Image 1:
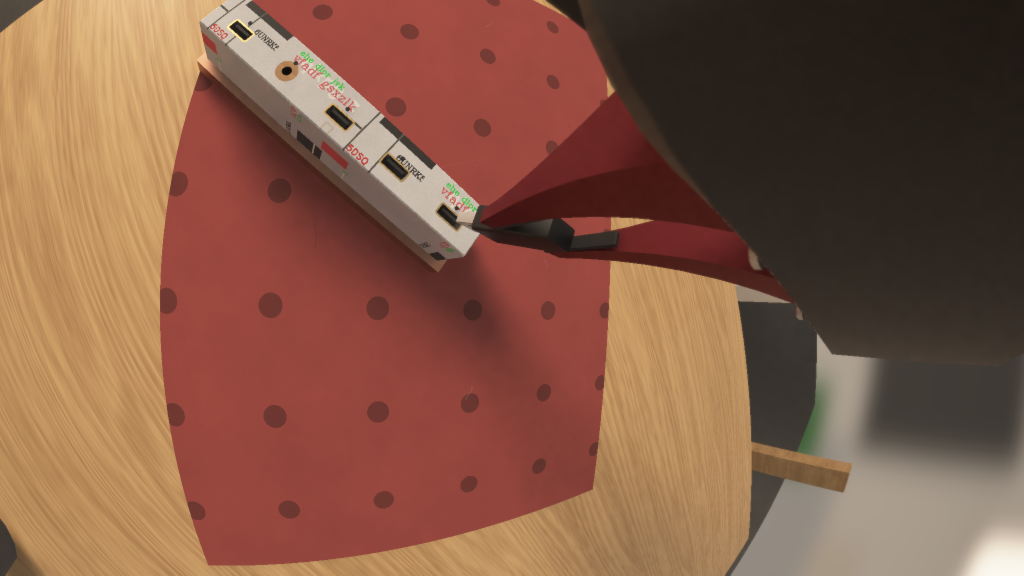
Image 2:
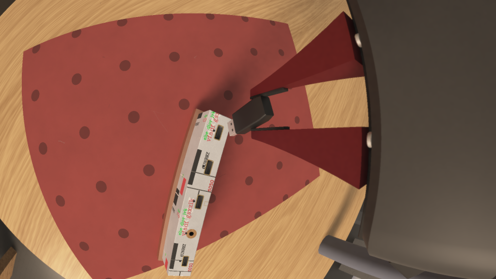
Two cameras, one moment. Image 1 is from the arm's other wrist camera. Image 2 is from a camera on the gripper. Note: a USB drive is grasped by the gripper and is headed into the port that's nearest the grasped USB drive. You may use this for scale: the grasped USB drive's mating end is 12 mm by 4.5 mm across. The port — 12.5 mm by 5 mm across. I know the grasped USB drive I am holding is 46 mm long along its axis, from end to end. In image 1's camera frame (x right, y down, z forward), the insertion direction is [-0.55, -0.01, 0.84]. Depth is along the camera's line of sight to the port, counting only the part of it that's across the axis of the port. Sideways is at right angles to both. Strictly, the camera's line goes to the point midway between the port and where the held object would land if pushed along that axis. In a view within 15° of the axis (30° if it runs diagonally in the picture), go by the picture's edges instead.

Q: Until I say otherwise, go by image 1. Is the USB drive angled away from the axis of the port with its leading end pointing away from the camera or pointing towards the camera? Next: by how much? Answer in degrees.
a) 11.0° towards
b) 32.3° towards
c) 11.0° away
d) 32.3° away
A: a

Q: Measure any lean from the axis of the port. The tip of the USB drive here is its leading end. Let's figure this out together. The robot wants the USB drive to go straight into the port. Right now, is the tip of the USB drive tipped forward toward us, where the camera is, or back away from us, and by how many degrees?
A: Forward toward us, 11.0 degrees.

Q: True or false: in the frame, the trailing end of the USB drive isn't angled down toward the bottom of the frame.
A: False

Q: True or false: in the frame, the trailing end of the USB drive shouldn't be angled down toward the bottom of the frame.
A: True

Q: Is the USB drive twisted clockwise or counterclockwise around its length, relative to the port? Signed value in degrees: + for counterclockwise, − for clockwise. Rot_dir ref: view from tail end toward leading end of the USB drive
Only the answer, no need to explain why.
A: +20.0

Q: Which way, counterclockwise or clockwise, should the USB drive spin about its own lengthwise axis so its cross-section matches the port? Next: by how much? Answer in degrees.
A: clockwise, 20.0°
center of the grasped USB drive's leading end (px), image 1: [467, 221]
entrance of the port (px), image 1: [449, 217]
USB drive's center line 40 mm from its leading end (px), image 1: [546, 231]
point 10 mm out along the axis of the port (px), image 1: [459, 213]
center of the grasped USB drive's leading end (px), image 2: [230, 129]
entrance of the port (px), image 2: [218, 132]
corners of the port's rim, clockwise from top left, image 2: [218, 125], [223, 127], [219, 139], [214, 138]
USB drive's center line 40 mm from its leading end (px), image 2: [261, 109]
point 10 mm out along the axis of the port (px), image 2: [223, 132]
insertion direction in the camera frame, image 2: [-0.55, -0.01, 0.84]
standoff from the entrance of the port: 15.4 mm
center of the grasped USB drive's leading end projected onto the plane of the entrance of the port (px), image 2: [222, 130]
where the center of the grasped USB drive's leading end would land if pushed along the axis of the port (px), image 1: [451, 226]

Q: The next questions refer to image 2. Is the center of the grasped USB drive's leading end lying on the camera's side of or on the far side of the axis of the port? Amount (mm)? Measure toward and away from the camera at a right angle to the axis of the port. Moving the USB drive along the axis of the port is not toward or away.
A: far side, 3.9 mm

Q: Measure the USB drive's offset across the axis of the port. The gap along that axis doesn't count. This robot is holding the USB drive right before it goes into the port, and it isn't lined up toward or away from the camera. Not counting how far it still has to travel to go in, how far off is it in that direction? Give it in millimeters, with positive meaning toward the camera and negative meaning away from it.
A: -3.9 mm

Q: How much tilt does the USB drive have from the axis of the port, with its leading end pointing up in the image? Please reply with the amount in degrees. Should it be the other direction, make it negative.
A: -18.1
